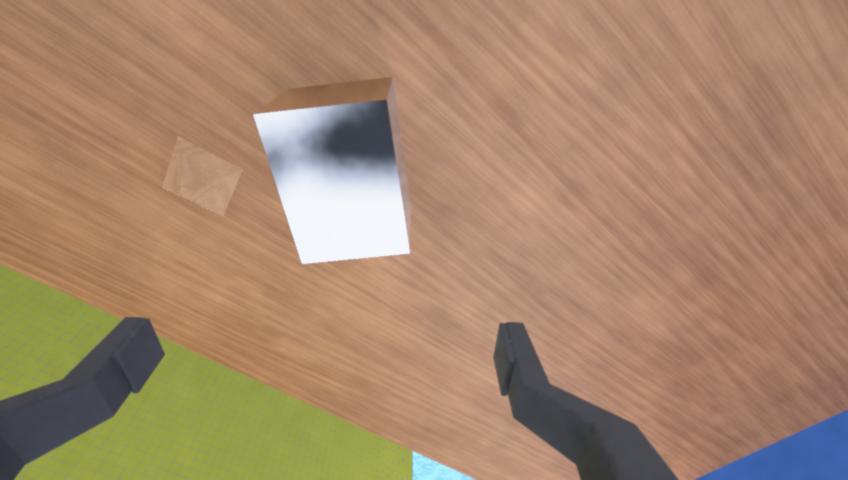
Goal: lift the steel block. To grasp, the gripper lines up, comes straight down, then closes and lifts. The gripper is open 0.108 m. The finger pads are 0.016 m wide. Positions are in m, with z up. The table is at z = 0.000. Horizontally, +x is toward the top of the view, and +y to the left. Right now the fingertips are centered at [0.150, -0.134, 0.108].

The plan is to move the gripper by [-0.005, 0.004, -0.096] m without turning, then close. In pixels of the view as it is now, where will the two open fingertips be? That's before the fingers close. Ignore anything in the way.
[253, 209] and [457, 214]

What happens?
It swings in the fingers, since they grip too far from its center of mass.

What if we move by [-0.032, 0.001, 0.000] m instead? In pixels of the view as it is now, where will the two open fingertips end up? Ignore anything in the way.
[186, 400] and [484, 402]

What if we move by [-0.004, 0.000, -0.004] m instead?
[168, 334] and [492, 338]

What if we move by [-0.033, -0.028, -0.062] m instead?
[306, 292] and [522, 295]

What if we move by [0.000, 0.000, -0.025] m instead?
[195, 286] and [484, 291]

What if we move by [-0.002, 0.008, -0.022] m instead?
[172, 297] and [464, 302]

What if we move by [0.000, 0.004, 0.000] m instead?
[146, 336] and [484, 340]

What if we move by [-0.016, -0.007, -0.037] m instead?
[236, 297] and [492, 301]
